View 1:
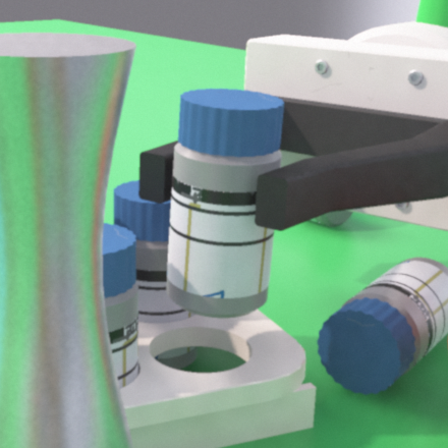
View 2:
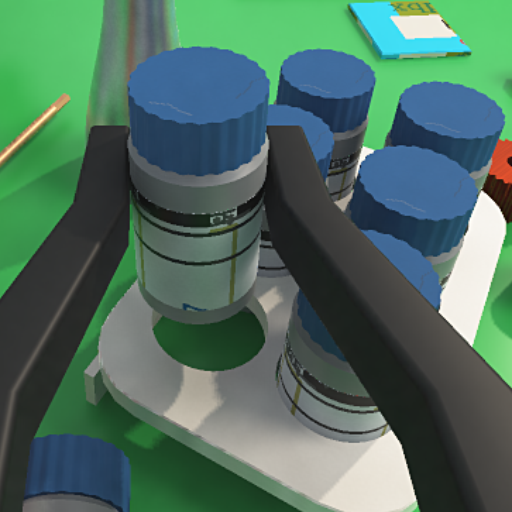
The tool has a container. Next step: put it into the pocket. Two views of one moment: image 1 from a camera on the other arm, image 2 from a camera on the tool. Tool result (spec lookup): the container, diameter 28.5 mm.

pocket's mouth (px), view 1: [200, 348]
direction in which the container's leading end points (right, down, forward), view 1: [-0.05, 0.94, 0.33]
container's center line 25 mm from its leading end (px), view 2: [197, 206]
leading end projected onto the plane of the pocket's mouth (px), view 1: [214, 351]
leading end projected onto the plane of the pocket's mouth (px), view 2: [193, 323]
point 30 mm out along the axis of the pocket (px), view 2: [217, 239]
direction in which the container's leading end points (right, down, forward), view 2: [0.04, 0.78, 0.63]
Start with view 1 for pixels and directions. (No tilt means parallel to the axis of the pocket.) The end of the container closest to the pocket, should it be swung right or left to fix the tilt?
It should be swung right.
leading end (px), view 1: [216, 299]
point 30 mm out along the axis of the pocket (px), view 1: [203, 251]
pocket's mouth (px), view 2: [209, 320]
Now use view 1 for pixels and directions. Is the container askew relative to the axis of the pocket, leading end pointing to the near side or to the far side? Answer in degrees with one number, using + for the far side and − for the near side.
1
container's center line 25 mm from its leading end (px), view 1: [222, 215]
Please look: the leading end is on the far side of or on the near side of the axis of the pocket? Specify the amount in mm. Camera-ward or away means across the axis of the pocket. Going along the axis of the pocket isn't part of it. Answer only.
near side, 1 mm
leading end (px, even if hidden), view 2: [196, 281]
